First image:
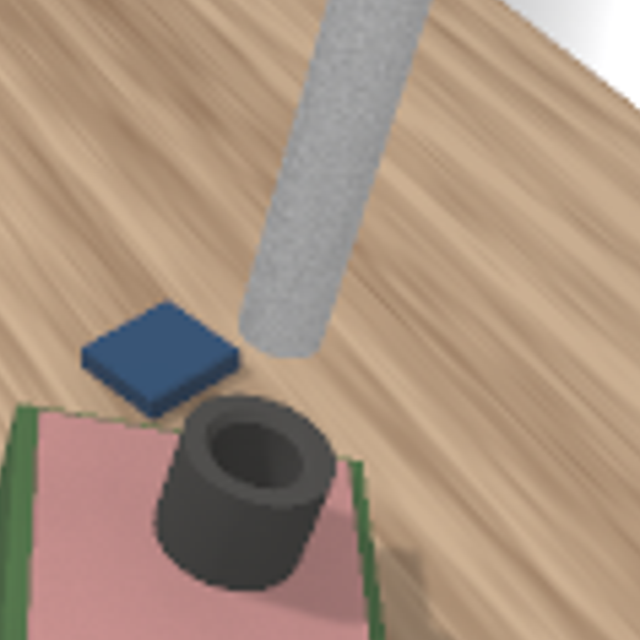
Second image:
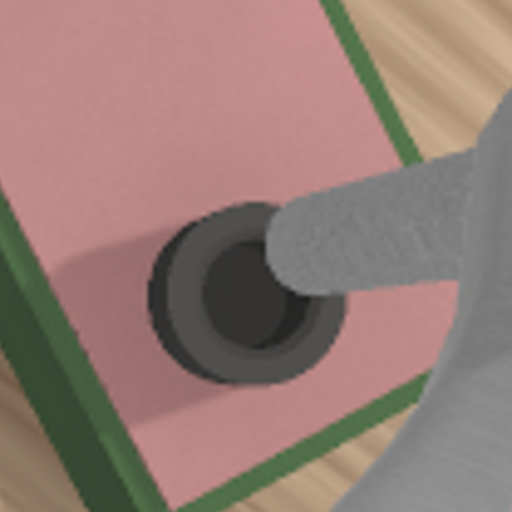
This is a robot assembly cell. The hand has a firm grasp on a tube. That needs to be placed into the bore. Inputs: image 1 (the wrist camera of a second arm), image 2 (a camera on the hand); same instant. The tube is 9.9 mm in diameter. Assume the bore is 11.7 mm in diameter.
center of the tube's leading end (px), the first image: (279, 331)
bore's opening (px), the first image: (259, 448)
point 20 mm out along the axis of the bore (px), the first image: (306, 324)
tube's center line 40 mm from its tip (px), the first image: (373, 19)
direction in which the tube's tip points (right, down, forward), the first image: [-0.18, 0.73, 0.66]
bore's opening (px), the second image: (258, 293)
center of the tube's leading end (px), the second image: (314, 245)
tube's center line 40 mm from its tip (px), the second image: (437, 220)
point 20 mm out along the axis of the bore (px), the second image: (295, 287)
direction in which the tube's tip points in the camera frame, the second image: [-0.38, 0.15, 0.91]
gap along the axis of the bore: 21 mm
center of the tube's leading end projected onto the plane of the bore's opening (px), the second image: (274, 255)
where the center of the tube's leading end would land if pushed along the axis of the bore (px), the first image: (233, 459)

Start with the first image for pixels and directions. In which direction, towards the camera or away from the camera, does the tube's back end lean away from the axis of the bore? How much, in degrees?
away, 1°

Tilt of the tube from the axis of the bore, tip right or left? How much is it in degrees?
right, 3°

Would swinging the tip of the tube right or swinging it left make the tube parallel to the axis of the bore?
left

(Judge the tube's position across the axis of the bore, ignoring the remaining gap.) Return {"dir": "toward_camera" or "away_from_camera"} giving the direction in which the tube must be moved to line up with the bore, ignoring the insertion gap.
{"dir": "away_from_camera"}

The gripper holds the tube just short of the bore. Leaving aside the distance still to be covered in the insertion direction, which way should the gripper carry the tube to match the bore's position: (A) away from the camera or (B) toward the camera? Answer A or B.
A

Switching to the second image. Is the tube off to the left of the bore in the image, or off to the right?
It's off to the right.

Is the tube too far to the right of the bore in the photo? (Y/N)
Y
